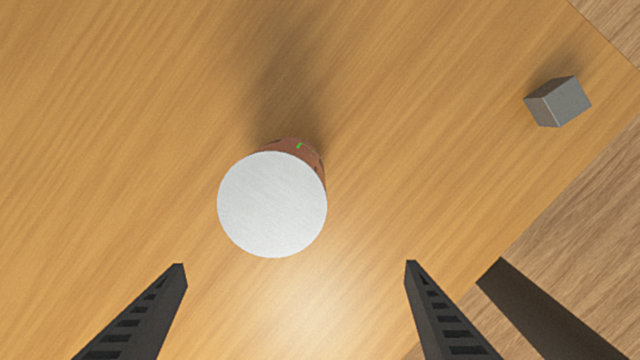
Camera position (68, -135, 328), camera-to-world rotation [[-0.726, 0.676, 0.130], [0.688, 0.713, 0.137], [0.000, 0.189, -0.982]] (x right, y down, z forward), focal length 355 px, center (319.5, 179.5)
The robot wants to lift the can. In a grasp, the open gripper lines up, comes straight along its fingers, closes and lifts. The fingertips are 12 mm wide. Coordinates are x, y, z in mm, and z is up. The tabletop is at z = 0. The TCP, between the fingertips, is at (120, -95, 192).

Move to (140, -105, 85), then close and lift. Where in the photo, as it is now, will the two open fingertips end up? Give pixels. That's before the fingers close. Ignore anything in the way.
(212, 213) and (338, 211)

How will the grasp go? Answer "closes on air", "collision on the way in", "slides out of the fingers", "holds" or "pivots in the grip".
holds
